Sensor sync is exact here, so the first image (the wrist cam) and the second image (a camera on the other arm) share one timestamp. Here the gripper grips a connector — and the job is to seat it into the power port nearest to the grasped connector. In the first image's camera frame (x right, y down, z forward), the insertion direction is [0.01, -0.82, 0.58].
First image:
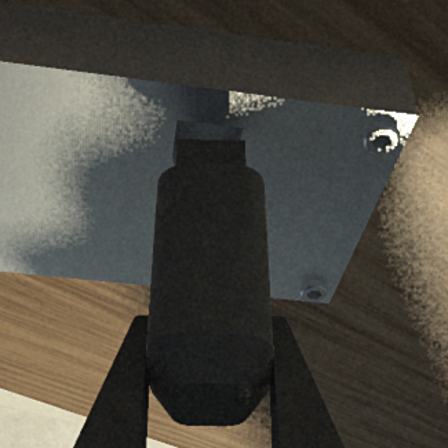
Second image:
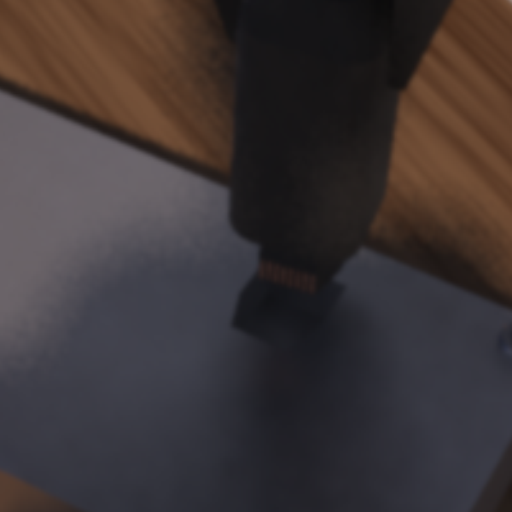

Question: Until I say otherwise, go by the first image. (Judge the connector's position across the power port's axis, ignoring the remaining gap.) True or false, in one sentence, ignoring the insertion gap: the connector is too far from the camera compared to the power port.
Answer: False, it is not too far from the camera.
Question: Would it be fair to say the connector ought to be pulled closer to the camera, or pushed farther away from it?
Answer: pushed
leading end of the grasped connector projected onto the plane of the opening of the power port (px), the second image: [300, 288]
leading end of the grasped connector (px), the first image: [211, 169]
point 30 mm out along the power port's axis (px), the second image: [295, 155]
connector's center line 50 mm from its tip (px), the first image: [209, 398]
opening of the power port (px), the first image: [204, 154]
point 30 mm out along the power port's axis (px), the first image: [202, 270]
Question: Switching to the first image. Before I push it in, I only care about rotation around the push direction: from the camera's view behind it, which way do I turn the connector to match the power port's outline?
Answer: Clockwise
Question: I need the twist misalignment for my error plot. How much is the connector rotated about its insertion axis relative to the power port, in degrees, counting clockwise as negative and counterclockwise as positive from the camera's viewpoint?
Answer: 8°
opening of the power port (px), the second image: [283, 303]
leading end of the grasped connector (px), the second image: [303, 251]
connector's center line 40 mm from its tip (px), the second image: [324, 34]
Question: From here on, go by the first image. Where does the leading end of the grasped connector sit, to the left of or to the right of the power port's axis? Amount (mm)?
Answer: right, 1.3 mm
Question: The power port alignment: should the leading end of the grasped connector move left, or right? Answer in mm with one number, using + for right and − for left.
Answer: -1.3
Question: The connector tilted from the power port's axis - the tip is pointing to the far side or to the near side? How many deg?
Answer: far side, 1 degree
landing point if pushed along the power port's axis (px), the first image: [211, 140]
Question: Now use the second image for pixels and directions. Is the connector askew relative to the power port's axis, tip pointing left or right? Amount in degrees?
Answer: 0 degrees
